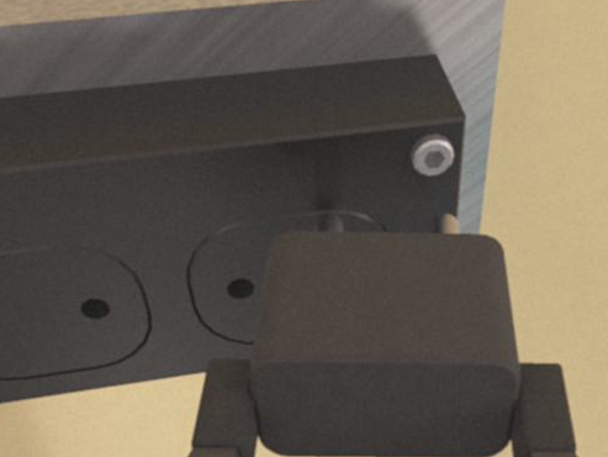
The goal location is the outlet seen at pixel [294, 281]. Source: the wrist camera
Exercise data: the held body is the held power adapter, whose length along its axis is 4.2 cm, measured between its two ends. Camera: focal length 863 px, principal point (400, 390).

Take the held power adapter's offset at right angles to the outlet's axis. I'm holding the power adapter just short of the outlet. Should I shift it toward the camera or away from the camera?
I should shift it away from the camera.
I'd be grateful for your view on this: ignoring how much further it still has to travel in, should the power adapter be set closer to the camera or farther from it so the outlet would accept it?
farther
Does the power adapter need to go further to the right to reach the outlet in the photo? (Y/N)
N
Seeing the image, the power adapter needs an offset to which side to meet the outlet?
The left
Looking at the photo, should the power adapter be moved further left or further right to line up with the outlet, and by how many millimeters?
Further left, 18 mm
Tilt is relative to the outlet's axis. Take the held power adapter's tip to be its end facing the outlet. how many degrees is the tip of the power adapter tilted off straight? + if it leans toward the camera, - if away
-5.2°
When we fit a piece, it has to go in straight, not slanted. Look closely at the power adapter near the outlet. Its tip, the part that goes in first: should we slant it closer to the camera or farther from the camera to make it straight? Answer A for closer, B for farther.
A
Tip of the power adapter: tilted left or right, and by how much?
Right by 11.7°
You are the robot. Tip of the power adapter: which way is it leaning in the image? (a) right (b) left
a
